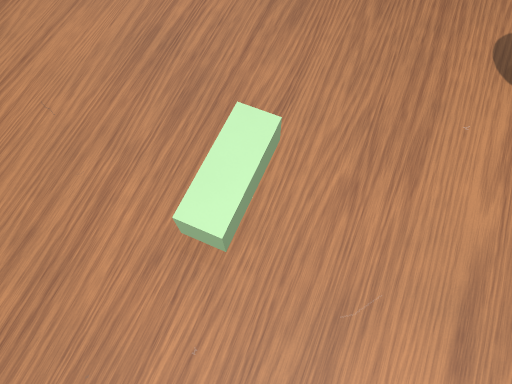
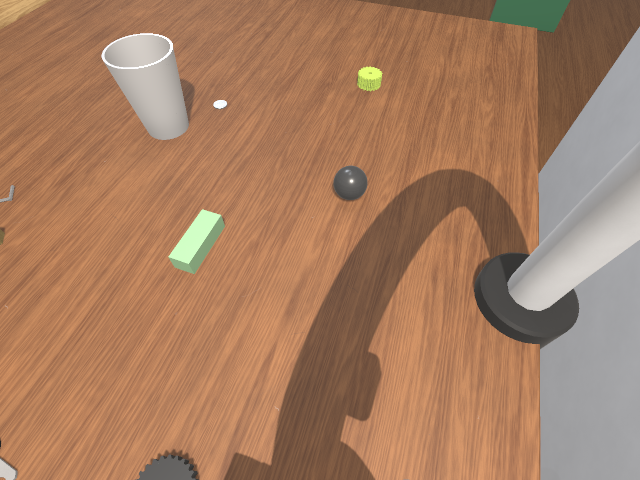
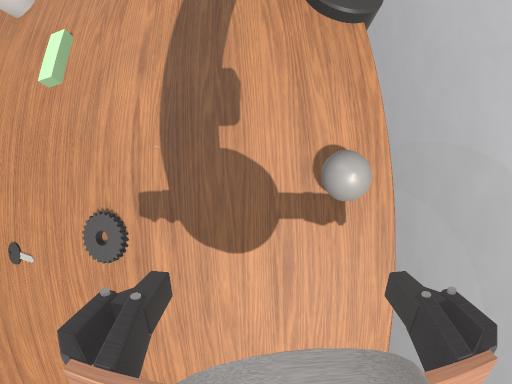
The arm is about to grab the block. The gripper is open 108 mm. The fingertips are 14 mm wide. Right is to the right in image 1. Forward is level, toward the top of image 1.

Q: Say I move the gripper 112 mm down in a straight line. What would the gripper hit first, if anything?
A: The table
